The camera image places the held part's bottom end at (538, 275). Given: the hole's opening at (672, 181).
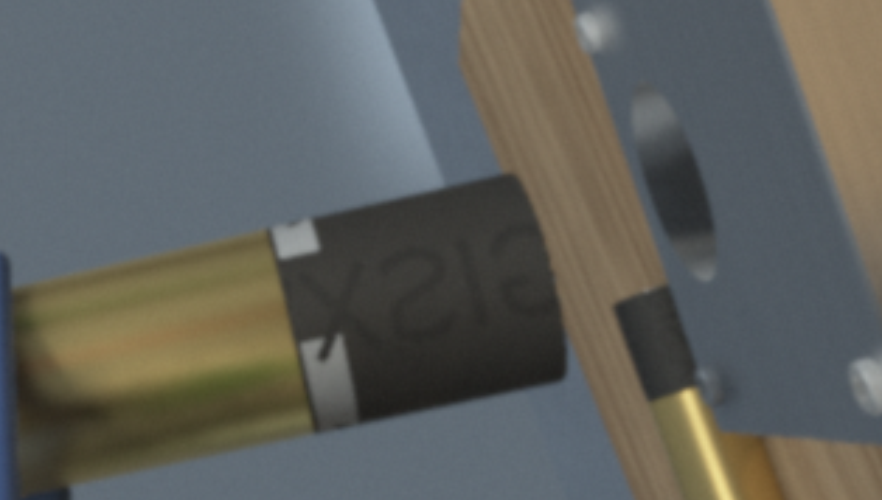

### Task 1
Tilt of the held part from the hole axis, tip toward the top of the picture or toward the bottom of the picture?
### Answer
down
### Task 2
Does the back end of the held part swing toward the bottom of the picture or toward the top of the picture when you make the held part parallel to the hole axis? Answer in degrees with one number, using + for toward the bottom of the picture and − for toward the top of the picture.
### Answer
4
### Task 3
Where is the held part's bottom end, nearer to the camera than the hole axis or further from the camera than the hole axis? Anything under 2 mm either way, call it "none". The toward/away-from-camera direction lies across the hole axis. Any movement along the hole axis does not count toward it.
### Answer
nearer
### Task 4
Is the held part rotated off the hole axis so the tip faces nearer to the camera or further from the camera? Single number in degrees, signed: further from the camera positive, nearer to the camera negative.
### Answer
-2
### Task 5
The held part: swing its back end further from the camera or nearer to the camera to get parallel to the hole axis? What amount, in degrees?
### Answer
nearer, 2°
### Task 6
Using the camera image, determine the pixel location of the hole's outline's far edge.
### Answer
(648, 190)
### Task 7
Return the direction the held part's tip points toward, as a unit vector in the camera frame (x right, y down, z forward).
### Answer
[0.96, -0.23, -0.15]
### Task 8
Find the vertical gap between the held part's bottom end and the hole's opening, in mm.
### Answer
18.0 mm
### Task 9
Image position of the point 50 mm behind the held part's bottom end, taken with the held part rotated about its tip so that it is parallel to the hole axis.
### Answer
(50, 423)
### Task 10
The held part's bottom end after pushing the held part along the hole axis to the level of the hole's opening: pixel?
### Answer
(722, 220)
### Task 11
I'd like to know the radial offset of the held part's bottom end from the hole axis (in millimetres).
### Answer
13.5 mm
